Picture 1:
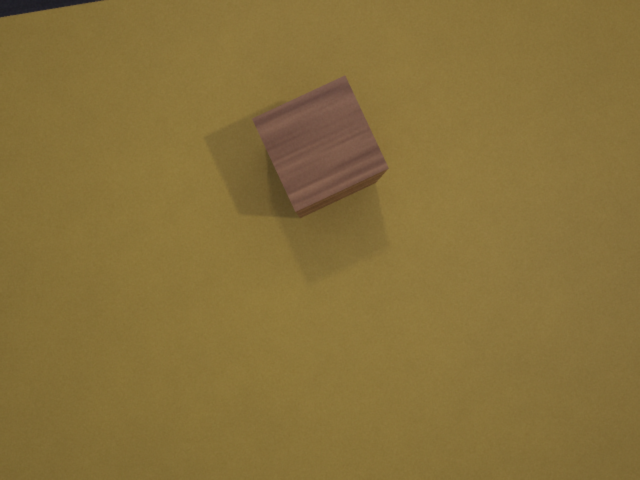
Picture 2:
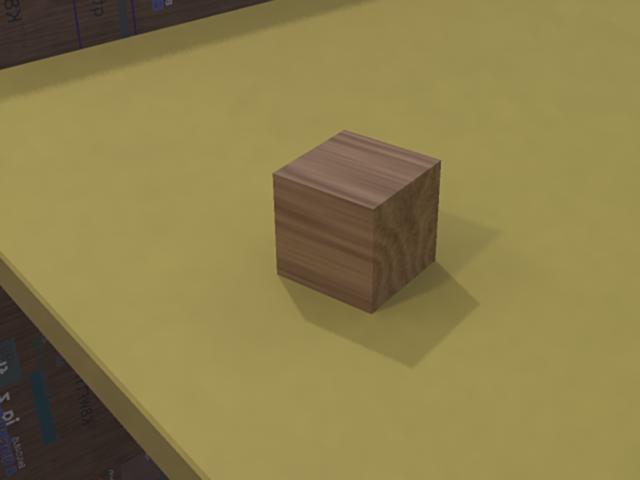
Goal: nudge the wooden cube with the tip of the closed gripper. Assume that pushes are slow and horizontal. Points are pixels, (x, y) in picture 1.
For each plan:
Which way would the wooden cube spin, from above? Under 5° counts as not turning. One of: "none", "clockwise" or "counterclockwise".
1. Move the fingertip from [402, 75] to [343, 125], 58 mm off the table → none
